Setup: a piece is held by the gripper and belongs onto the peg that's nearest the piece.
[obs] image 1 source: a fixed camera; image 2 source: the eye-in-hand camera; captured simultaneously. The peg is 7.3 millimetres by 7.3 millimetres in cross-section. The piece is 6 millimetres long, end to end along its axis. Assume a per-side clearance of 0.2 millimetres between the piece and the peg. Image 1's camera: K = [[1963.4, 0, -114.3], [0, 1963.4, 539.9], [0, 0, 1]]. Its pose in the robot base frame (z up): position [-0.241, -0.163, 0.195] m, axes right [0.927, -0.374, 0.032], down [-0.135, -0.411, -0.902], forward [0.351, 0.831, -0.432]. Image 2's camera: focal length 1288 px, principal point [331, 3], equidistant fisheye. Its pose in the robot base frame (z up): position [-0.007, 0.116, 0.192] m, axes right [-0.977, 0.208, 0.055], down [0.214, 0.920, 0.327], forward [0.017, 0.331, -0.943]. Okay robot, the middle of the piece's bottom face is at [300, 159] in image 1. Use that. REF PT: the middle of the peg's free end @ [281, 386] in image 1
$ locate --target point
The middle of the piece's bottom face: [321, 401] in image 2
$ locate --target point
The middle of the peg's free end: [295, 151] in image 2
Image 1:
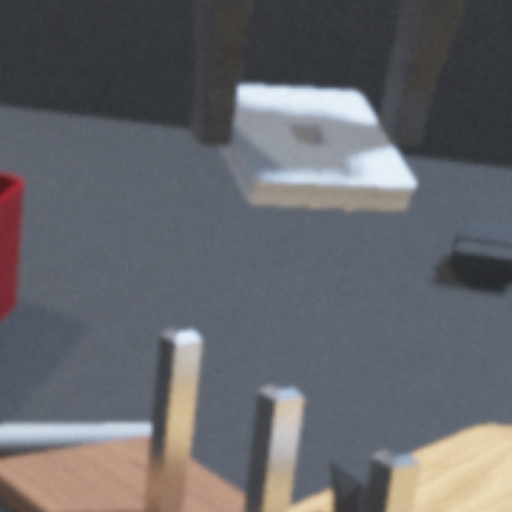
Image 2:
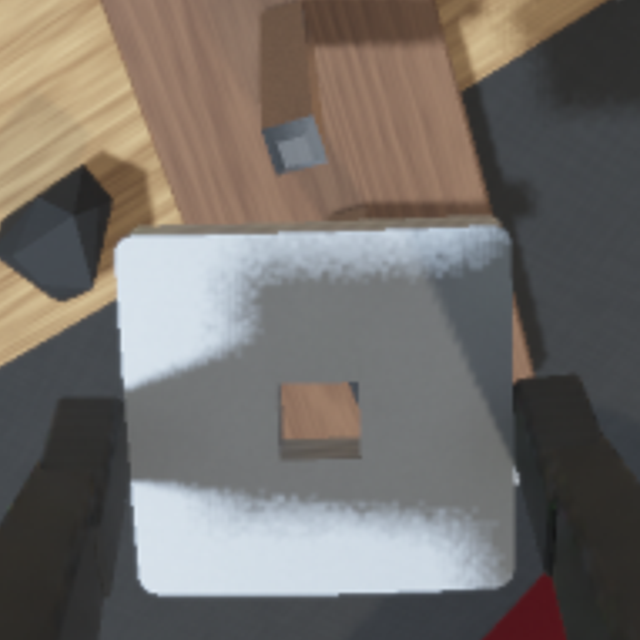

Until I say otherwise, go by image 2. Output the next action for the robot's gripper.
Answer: Swing the piece's rear end 4 degrees right and 19 degrees away from the camera, pivoting on its leading end. Turn it 14 degrees counterclockwise, as seen from its rear end. Move the piece 0.1 cm left and 0.3 cm toward the camera. Then guide it straight on.
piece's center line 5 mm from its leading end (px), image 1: [307, 139]
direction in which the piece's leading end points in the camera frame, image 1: [-0.17, 0.71, 0.68]
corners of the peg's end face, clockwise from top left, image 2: [277, 143], [304, 135], [312, 160], [285, 167]
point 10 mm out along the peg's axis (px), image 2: [297, 185]
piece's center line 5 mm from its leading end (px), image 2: [319, 417]
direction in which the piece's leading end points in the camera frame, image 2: [0.03, 0.00, 1.00]
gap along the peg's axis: 5.2 cm
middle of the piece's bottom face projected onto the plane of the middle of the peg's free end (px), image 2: [302, 170]
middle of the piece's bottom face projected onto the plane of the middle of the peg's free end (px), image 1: [272, 382]
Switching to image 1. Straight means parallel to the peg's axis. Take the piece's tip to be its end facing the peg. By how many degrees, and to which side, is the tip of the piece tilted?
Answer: 12° to the left
